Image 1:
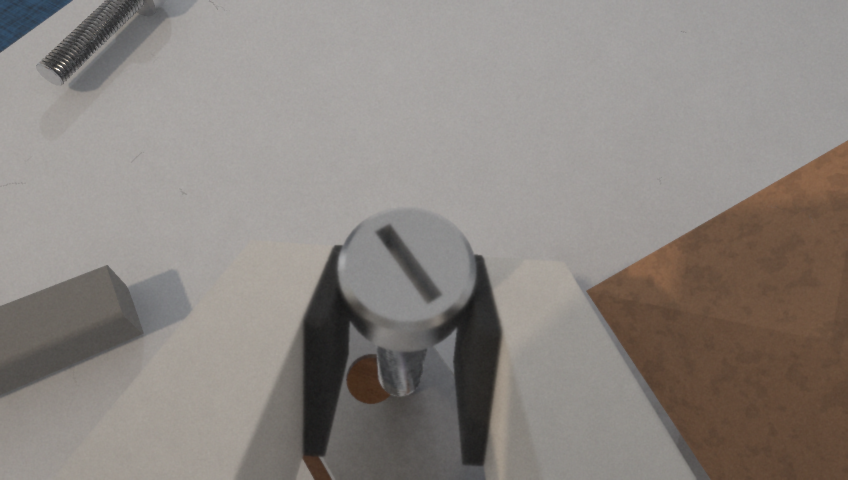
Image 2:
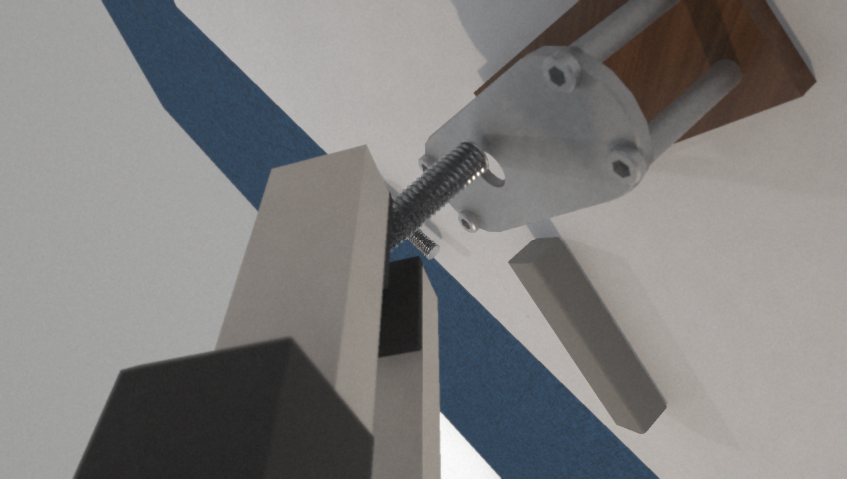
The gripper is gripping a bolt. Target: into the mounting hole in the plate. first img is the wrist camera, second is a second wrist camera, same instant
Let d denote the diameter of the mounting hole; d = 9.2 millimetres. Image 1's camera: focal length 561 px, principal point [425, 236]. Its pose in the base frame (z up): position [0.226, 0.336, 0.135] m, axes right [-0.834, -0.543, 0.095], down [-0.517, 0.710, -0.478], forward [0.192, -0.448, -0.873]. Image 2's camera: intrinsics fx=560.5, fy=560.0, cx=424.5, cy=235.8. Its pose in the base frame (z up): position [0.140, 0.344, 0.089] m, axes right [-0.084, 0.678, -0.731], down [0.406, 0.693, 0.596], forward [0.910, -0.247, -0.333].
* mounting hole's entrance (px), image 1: [371, 378]
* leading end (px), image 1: [399, 375]
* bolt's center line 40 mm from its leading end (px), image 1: [406, 285]
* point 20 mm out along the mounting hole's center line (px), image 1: [373, 344]
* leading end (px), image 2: [476, 154]
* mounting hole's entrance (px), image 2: [489, 168]
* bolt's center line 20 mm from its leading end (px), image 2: [404, 214]
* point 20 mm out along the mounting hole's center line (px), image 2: [419, 224]
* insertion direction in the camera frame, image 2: [0.73, -0.60, 0.33]
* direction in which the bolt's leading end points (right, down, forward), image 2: [0.72, -0.62, 0.31]
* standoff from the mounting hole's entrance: 2.0 mm
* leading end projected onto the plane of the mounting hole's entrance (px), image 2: [483, 148]
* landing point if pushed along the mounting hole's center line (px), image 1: [399, 378]

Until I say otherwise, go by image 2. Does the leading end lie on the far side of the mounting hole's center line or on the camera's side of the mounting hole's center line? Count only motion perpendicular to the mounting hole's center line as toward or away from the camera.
camera's side

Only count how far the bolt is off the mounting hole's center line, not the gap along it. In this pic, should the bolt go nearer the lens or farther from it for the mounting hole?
Farther

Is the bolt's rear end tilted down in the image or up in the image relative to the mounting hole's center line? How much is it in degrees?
down, 2°
